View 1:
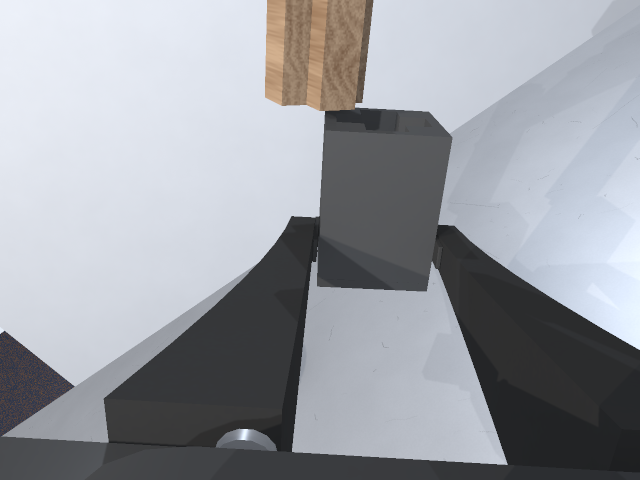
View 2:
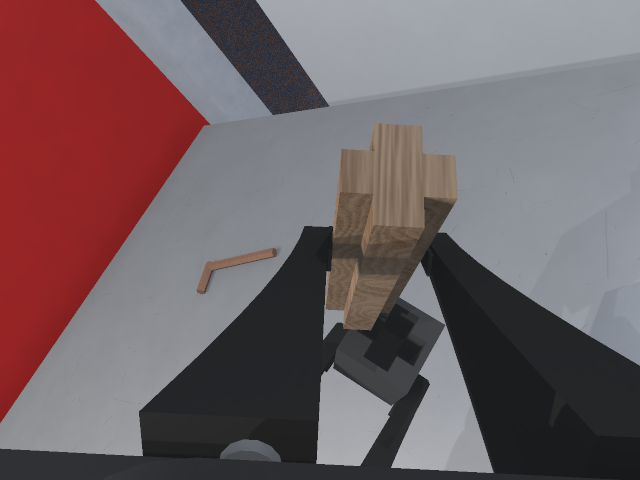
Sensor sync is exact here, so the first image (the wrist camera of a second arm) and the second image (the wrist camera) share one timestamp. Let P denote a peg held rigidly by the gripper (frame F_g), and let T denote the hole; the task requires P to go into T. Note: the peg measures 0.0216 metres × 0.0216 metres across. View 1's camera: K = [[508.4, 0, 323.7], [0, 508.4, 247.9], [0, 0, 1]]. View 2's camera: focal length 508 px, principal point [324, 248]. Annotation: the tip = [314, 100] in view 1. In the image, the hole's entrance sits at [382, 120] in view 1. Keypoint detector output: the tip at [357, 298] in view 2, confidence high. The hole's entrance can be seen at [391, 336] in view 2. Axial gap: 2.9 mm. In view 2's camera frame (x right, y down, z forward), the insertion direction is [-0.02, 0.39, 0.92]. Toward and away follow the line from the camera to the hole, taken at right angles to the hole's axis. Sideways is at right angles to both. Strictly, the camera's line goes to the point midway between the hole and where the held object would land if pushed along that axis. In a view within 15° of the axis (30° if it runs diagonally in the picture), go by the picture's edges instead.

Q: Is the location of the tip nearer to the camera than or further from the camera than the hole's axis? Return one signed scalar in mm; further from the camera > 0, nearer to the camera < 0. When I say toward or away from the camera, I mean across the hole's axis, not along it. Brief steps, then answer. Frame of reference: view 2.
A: View 2: tip at [357, 298], hole at [391, 336]
View 1: tip at [314, 100], hole at [382, 120]
Let g be the gap along the axis, d the offset away from view 2's camera, and s the offset to the right in view 2
s ≈ -15.4 mm
In view 2 it looks 4.9 mm out along the axis: 0.27 g + 0.95 d + 0.16 s = 4.9
In view 1 it looks 3.3 mm out along the axis: 0.98 g + 0.19 d + 0.06 s = 3.3
Solving: g = 3.0 mm, d = 6.9 mm
Final answer: 6.9
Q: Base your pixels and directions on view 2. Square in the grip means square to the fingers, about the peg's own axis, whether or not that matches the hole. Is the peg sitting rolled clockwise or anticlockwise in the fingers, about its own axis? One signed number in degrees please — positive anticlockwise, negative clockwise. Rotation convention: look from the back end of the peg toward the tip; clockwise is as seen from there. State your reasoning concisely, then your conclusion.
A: Across its tip, its midline runs from [326, 296] to [389, 299]
Square in the fingers, that would run from [326, 296] to [389, 299]
So it's rolled about 0°
Final answer: 0
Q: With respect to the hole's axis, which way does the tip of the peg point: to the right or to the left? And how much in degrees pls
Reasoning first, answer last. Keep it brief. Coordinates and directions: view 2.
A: Tip at [357, 298]
50 mm back along its center line: [376, 242]
If it were straight, that would be at [373, 238]
The difference has a component of 4.1 px to the right
At about 4.02 px/mm, that's 4.1 / 4.02 = 1.0 mm
Its back end leans asin(1.0 / 50) = 1° that way, so its tip points to the left
Final answer: 1° left
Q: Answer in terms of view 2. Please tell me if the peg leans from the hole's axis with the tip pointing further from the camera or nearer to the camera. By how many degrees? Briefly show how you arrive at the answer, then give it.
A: Tip at [357, 298]
50 mm back along its center line: [376, 242]
If it were straight, that would be at [373, 238]
The difference has a component of 2.8 px nearer to the camera
At about 3.66 px/mm, that's 2.8 / 3.66 = 0.8 mm
Its back end leans asin(0.8 / 50) = 1° that way, so its tip points further from the camera
Final answer: 1° further
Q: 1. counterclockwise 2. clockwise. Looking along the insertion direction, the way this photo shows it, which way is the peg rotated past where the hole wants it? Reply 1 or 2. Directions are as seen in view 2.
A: 1
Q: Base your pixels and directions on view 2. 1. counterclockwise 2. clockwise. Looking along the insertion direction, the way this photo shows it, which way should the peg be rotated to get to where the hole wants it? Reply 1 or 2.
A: 2
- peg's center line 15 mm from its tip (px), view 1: [318, 32]
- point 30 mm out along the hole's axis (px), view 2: [406, 312]
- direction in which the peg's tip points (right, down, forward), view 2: [-0.03, 0.37, 0.93]
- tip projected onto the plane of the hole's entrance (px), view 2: [357, 300]
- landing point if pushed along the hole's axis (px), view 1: [313, 112]
